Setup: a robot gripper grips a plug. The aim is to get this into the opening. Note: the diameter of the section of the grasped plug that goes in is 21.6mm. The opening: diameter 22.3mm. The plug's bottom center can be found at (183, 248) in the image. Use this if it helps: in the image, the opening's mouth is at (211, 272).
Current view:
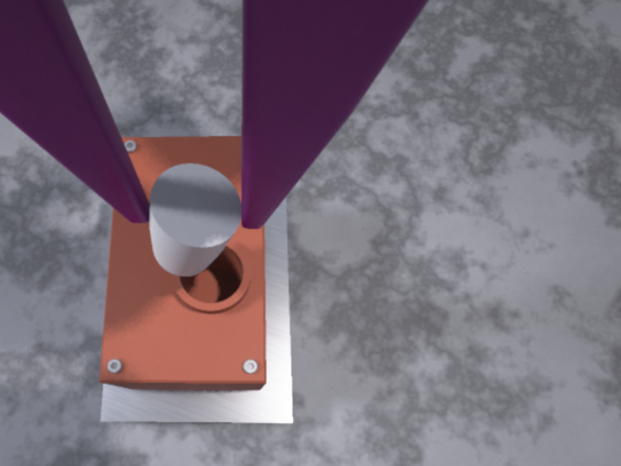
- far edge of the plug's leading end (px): (176, 221)
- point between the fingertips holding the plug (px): (196, 216)
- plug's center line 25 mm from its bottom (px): (197, 204)
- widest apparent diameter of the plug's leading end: 61 px
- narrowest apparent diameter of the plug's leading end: 54 px
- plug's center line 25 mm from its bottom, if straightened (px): (168, 206)
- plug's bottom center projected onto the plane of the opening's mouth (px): (190, 267)
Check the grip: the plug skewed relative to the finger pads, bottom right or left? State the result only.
left
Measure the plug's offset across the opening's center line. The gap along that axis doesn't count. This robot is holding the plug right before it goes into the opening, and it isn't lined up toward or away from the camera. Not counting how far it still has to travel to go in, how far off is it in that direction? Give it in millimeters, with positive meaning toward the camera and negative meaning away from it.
-3.7 mm
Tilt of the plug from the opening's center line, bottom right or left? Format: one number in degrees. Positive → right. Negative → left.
-16
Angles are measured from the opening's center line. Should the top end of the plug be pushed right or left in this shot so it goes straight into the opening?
Left.
